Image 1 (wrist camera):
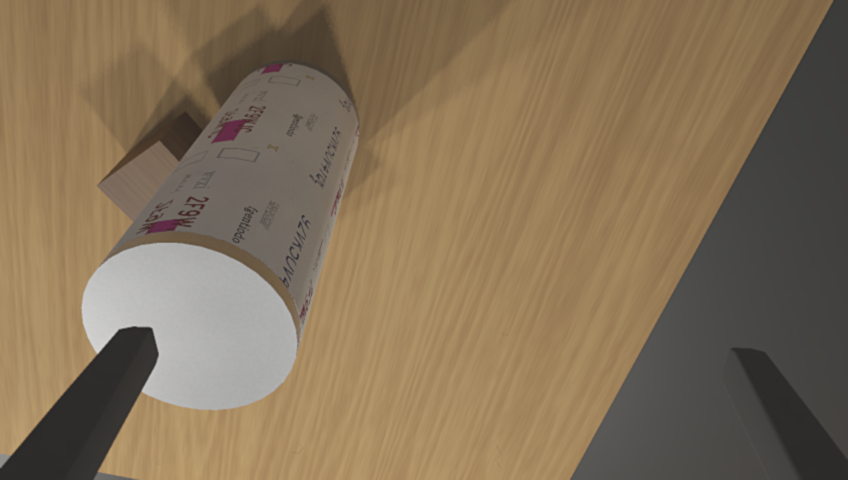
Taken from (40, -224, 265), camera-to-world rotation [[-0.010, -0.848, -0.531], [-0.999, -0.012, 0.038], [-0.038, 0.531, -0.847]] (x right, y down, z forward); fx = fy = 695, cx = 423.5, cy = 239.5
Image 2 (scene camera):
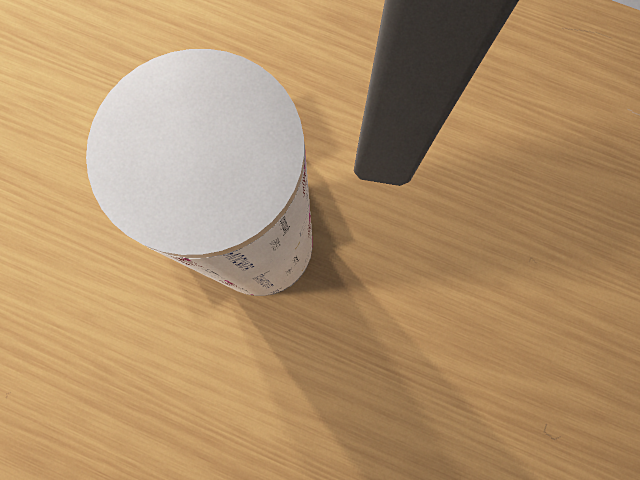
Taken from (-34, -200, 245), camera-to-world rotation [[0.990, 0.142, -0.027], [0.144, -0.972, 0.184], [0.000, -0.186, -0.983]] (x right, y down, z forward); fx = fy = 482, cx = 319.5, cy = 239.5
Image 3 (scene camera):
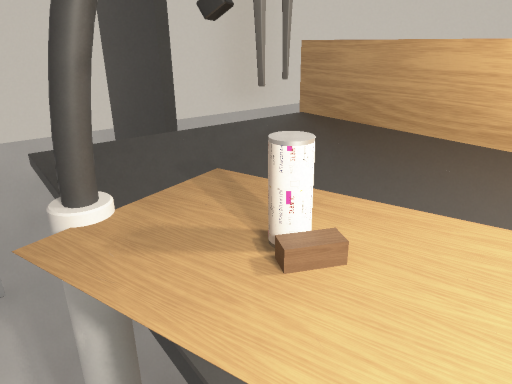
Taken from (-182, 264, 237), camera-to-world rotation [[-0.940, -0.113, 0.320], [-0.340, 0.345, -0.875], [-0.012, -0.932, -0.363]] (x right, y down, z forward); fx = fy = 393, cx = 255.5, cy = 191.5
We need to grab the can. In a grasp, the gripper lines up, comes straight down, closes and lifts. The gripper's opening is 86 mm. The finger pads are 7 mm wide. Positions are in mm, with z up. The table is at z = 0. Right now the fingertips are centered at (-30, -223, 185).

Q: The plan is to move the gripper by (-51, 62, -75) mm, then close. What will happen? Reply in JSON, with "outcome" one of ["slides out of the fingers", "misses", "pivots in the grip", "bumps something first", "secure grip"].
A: {"outcome": "secure grip"}

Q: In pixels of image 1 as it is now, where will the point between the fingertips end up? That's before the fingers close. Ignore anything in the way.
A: (225, 308)
